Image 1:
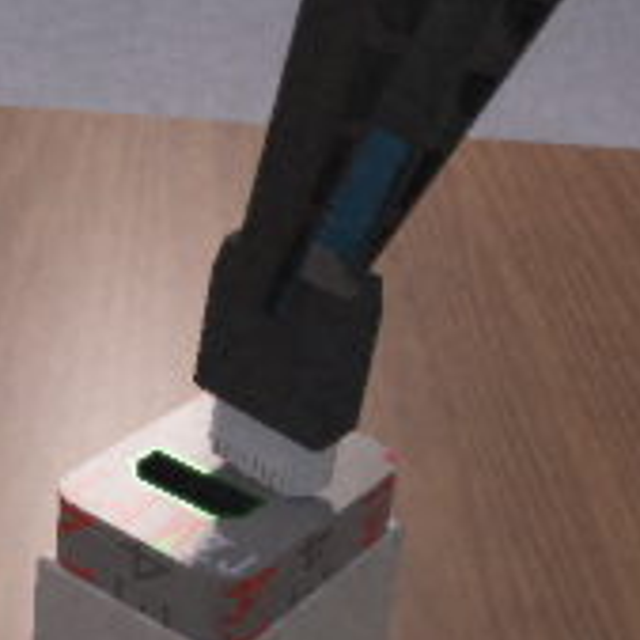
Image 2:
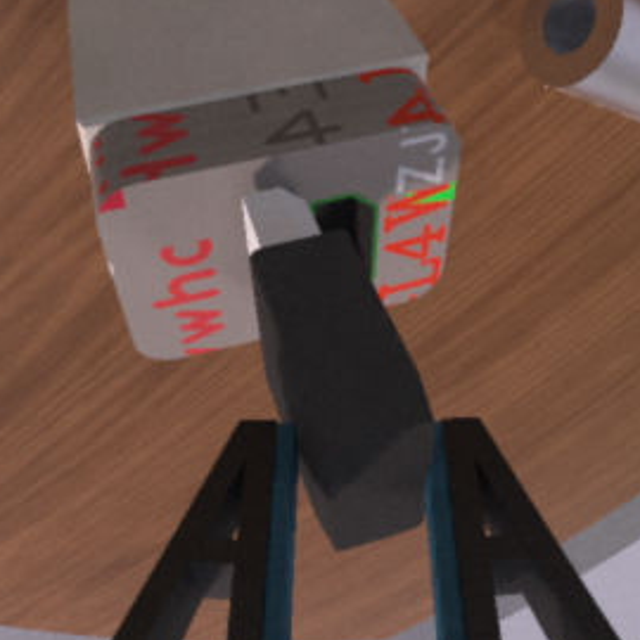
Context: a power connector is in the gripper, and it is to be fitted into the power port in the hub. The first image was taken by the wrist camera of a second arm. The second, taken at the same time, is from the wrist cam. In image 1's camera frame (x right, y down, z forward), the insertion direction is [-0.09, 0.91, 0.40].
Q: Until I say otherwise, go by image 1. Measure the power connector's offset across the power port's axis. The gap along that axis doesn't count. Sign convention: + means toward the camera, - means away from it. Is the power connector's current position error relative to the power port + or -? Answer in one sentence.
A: The error is -.
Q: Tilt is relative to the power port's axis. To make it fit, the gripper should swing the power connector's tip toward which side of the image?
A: Right
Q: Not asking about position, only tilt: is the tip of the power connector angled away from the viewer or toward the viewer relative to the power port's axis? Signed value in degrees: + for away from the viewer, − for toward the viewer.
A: 3
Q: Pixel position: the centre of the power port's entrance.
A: x=191, y=486
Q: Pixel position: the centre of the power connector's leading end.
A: x=262, y=464
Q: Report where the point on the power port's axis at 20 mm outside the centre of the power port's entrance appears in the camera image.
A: x=199, y=387
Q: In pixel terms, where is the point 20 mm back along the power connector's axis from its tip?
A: x=280, y=370
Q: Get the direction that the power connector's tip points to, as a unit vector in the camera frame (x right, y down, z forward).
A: [-0.16, 0.88, 0.44]
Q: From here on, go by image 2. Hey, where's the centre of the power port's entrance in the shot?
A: x=344, y=251
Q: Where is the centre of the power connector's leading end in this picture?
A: x=278, y=249
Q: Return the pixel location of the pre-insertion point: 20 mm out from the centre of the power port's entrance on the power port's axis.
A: x=388, y=350
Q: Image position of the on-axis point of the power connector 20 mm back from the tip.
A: x=319, y=350
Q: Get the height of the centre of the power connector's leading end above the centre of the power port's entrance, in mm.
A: 2.5
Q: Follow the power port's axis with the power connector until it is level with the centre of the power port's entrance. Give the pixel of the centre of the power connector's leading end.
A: x=274, y=237
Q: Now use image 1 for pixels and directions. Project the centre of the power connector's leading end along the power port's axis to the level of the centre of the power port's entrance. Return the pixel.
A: x=261, y=476
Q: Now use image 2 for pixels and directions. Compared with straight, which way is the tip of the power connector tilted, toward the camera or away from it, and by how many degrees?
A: Away from the camera, 5°
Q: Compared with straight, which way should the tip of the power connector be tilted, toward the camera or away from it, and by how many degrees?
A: Toward the camera, 5°
